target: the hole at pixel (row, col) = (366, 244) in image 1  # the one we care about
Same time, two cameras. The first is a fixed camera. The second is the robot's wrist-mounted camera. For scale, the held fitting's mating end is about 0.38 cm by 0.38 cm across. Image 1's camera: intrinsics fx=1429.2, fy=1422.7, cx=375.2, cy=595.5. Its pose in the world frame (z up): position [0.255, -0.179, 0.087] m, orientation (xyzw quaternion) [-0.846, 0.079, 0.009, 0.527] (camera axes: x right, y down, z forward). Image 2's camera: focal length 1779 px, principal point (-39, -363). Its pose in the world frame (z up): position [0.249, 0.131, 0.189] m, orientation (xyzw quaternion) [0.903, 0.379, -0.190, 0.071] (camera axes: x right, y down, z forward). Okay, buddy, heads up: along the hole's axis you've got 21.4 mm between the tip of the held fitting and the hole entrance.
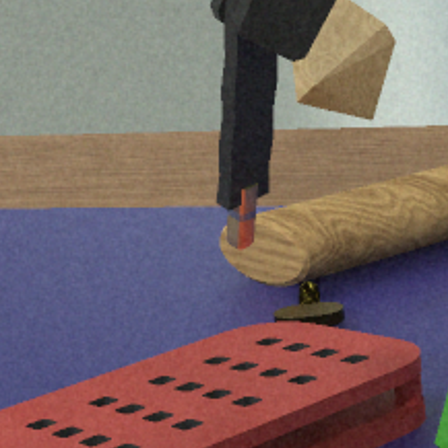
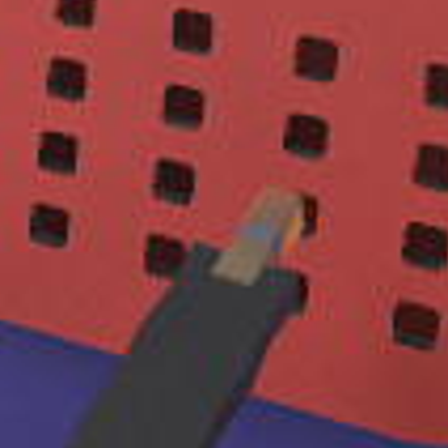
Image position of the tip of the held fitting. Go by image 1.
(240, 243)

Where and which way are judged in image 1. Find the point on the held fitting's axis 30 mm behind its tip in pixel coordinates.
(249, 83)

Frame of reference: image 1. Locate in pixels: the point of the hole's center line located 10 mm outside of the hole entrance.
(236, 312)

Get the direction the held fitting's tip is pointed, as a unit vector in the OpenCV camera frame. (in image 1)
[-0.12, 0.67, 0.73]

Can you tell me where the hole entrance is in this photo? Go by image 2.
(305, 136)

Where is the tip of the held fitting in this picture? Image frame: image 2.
(285, 203)

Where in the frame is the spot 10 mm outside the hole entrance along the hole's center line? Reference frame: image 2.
(282, 162)

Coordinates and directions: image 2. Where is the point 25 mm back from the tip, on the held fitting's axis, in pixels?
(165, 406)

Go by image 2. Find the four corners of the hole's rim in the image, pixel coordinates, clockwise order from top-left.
(287, 109), (330, 120), (324, 163), (281, 152)

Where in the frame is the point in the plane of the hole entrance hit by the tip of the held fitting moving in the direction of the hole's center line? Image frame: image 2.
(335, 143)

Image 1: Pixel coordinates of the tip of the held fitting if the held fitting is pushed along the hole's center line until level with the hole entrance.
(256, 361)

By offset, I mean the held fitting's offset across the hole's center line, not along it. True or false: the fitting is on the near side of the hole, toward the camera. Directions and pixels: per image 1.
False

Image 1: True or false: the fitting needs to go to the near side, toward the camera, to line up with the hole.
True

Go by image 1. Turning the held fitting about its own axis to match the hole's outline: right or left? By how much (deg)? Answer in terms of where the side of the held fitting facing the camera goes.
Hard to tell from this view: somewhere between 12° left and 16° right. I'd look again from closer, or from another side.

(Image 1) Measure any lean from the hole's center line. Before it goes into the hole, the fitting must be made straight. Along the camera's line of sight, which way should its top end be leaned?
Away from the camera

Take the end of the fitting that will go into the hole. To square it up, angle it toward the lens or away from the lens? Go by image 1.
Toward the lens
